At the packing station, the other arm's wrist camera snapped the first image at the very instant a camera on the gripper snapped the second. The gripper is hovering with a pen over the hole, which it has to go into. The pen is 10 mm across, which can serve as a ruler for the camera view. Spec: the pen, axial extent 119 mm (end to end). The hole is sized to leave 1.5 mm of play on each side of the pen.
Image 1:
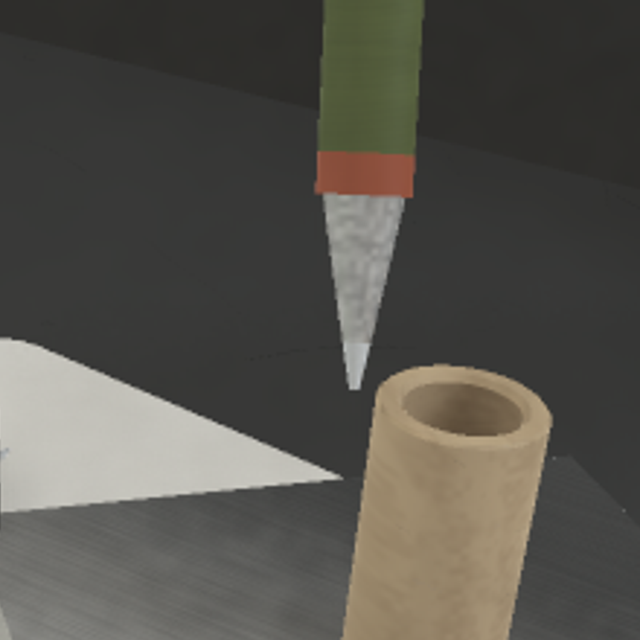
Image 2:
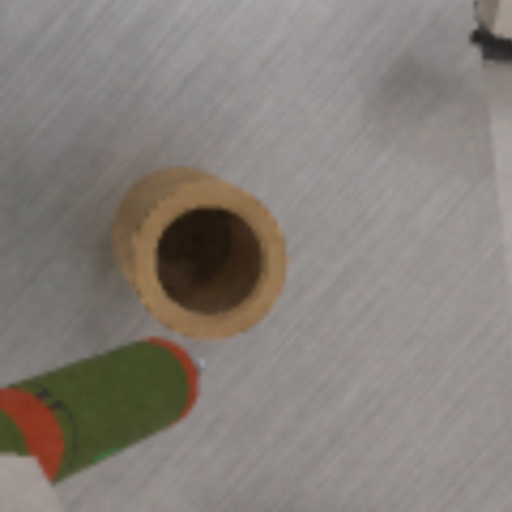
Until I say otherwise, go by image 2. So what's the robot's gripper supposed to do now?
Swing the pen's tail end 20° right, pivoting on its leading end. Shift the pen 12.2 mm up in the image. Then slide it straight in.
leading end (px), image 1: (354, 389)
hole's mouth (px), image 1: (464, 403)
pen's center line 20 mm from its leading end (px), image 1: (364, 197)
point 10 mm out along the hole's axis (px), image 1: (478, 318)
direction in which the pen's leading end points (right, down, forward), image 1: [-0.04, 0.98, 0.18]
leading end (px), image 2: (200, 364)
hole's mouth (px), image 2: (209, 261)
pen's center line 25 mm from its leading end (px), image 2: (143, 388)
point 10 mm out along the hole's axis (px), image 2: (218, 269)
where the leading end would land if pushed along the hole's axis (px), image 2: (199, 362)
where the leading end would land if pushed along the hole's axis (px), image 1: (352, 400)
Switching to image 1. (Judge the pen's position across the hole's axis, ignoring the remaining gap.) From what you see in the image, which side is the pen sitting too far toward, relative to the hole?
The left
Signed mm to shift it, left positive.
-11.8 mm
